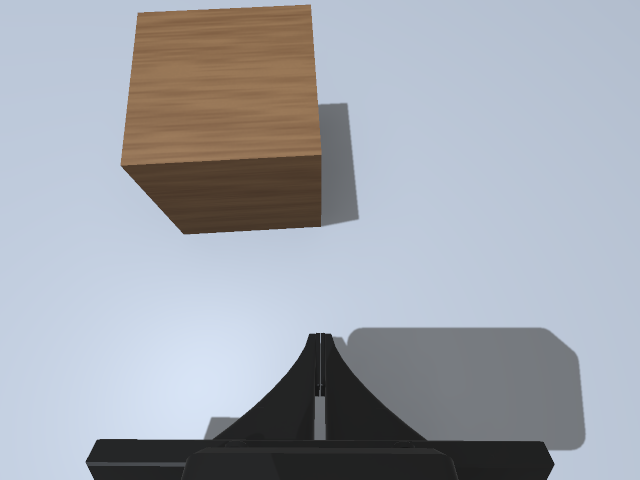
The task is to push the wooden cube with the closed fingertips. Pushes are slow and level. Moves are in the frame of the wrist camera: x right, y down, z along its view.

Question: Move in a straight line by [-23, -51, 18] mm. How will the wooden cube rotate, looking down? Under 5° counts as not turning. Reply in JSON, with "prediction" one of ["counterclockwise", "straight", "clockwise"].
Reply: {"prediction": "straight"}
